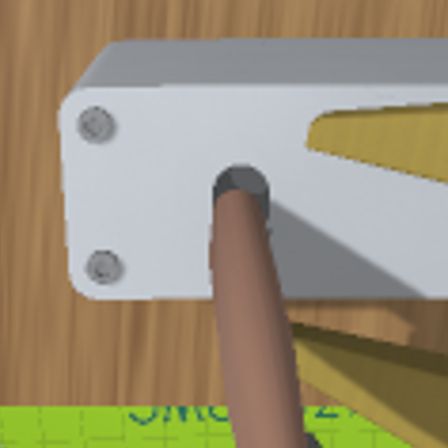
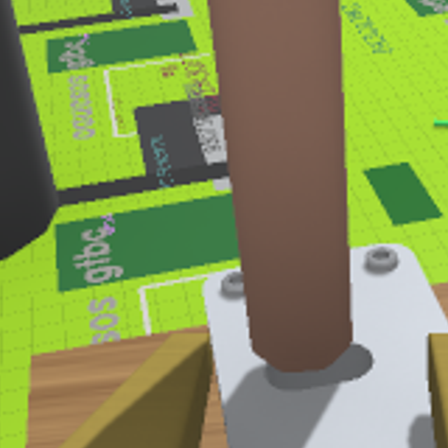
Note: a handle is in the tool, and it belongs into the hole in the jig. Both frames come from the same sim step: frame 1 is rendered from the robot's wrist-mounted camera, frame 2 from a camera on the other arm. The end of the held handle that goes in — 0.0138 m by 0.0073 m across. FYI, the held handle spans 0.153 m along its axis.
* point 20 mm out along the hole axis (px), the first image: [232, 256]
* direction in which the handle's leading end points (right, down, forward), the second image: [0.03, 0.76, 0.65]
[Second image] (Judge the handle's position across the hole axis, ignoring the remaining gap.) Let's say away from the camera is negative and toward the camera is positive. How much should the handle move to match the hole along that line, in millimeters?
+1.0 mm
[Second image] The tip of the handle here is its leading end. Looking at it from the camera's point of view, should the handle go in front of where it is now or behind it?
front
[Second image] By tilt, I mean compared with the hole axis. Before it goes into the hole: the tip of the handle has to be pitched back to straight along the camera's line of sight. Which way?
Toward the lens
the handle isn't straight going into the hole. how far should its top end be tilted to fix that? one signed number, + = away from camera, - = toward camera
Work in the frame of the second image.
+7°
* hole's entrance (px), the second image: [319, 365]
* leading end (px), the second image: [303, 360]
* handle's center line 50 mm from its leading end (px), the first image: [256, 353]
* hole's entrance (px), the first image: [241, 212]
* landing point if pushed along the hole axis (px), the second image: [303, 362]
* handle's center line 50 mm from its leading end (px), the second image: [277, 37]
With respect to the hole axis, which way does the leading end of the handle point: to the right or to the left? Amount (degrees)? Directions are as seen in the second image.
left, 1°
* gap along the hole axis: 0.4 mm
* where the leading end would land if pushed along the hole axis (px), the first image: [233, 225]
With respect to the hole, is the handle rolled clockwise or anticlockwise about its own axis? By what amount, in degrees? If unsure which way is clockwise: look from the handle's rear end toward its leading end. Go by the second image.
clockwise, 8°
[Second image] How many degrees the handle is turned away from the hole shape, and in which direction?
8° clockwise
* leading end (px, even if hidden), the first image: [233, 225]
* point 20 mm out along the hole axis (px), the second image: [307, 244]
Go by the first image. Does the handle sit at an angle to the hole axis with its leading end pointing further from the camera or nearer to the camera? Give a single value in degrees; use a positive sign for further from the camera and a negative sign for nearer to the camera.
+2
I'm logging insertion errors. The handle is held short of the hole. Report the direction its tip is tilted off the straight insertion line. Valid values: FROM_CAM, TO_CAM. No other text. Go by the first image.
FROM_CAM
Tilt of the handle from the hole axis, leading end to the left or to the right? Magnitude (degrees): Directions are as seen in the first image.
left, 7°
